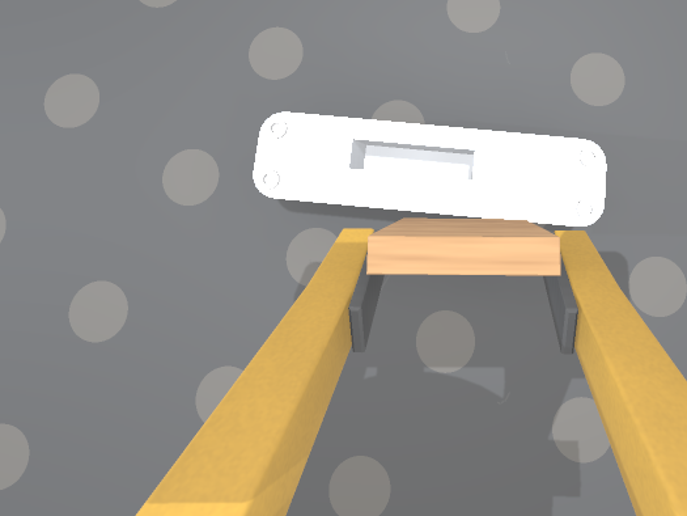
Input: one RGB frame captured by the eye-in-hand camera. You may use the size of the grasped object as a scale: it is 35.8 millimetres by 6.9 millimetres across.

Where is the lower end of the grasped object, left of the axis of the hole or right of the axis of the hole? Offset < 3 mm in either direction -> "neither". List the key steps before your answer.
Leading end at (464, 230), hole at (412, 159)
Gap along the axis ≈ 3.3 mm
Pushed straight in, it lands at (464, 229)
Its miss has a component of 52.7 px right
Scale that way ≈ 3.28 px/mm
Offset = 52.7 / 3.28 = 16.1 mm
So: right
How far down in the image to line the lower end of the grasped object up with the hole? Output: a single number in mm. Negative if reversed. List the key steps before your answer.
Leading end at (464, 230), hole at (412, 159)
Gap along the axis ≈ 3.3 mm
Pushed straight in, it lands at (464, 229)
Its miss has a component of 70.3 px down in the image
Scale that way ≈ 3.32 px/mm
Offset = 70.3 / 3.32 = 21.2 mm
So: -21.2
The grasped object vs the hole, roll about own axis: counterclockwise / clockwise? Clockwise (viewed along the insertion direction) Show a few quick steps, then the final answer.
Across its leading end, its midline runs from (403, 230) to (524, 231)
Matched to the hole, that would run from (403, 224) to (524, 236)
So it's rolled about 5° counterclockwise
So: counterclockwise
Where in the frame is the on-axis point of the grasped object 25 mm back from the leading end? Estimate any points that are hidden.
(464, 240)
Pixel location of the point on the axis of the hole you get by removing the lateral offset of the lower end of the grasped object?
(410, 158)
